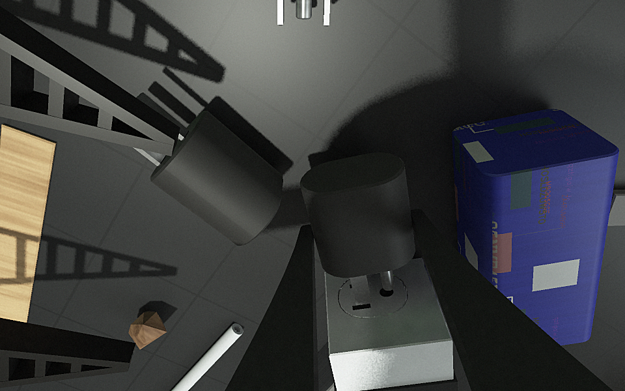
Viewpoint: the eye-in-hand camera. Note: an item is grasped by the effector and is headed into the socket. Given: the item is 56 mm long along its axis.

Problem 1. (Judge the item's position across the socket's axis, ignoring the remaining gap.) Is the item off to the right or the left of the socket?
It's off to the right.
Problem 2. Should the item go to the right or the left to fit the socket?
It should go to the left.
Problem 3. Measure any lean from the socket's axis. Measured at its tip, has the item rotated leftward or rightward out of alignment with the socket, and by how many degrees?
Rightward, 2.5°
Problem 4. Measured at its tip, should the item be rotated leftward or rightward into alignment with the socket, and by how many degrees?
Leftward, 2.5°
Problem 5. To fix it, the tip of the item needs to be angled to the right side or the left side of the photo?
It needs to be angled to the left side.
